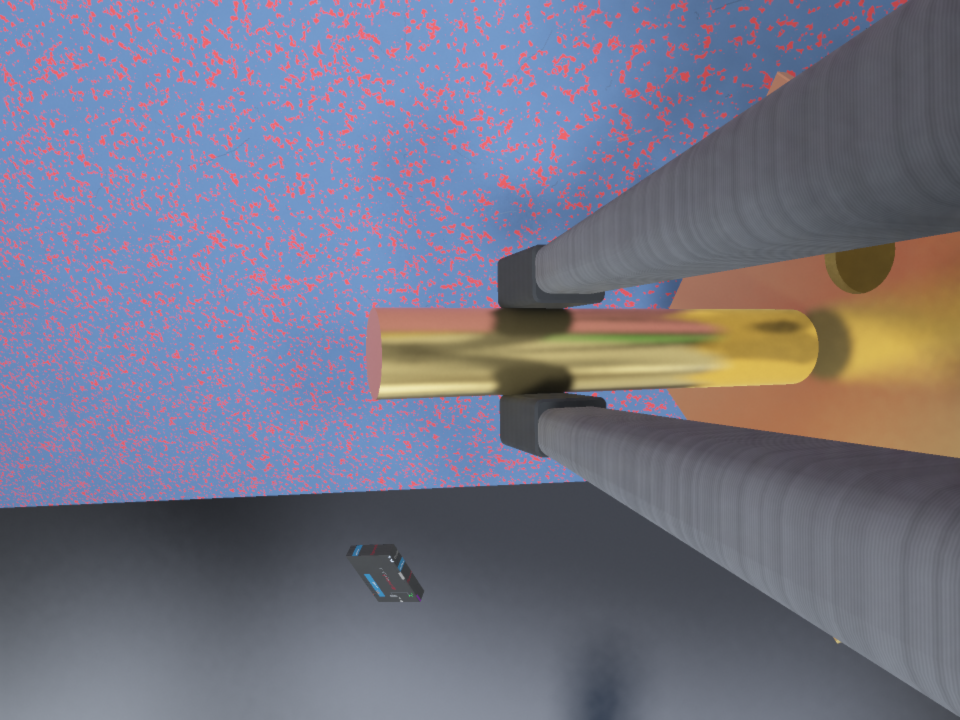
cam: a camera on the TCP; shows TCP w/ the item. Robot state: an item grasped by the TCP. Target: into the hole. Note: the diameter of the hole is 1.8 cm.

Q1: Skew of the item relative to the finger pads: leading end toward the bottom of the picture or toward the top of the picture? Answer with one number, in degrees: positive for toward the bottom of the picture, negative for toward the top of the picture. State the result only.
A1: 0

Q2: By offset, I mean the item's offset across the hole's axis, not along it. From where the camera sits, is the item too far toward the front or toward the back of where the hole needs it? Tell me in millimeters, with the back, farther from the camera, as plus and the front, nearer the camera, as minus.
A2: +15 mm

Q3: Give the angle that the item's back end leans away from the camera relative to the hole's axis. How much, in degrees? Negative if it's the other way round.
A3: 1
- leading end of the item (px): (789, 346)
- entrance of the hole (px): (857, 252)
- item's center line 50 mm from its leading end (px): (600, 349)
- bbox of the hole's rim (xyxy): [824, 210, 895, 294]
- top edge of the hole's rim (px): (857, 210)
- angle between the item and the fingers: 90°
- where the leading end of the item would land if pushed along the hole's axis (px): (805, 345)
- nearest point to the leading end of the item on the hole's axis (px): (840, 252)
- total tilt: 3°
